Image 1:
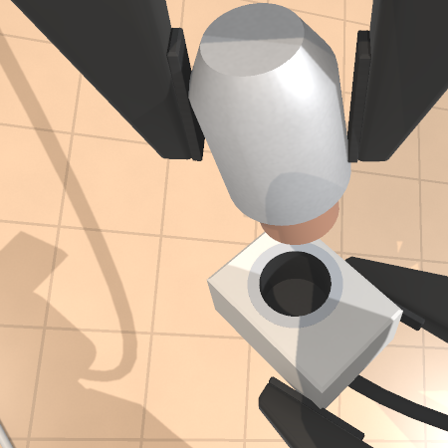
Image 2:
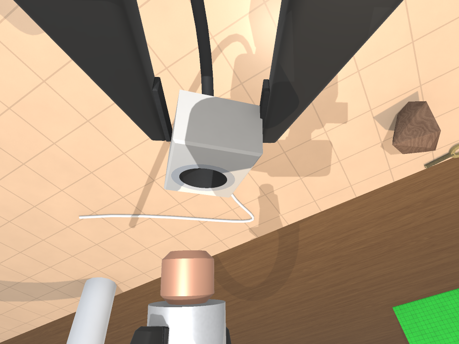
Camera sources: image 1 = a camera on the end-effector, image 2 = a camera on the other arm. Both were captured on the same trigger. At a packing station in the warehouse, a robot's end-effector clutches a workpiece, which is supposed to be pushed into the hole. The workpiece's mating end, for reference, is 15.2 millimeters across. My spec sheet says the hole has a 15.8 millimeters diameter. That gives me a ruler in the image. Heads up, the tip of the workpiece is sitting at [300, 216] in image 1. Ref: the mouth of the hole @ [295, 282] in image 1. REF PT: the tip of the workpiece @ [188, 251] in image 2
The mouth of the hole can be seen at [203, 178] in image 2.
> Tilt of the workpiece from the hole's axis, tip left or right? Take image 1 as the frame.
Right
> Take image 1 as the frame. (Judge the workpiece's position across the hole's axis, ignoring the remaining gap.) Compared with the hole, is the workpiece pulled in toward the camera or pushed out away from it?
Pushed out
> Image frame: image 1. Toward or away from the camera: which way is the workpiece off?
Away from the camera
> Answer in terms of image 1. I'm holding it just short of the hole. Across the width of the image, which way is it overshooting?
To the right.
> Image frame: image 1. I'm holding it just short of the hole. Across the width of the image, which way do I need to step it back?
To the left.
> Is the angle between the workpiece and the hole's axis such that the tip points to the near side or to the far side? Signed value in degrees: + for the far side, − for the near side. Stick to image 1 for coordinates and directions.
-1.1
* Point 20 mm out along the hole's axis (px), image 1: [294, 237]
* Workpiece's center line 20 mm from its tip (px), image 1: [282, 150]
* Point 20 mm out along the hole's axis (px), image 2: [198, 239]
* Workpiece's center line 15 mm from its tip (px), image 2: [187, 306]
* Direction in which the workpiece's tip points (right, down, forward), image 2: [-0.02, -0.95, 0.31]
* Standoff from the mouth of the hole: 23.7 mm
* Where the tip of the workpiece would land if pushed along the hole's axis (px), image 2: [195, 178]
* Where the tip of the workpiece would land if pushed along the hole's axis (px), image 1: [300, 272]
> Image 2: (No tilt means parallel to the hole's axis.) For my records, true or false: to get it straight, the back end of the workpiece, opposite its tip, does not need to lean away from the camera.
True
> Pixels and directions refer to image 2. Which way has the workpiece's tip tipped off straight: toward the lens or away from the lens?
Toward the lens, by 7.3°.
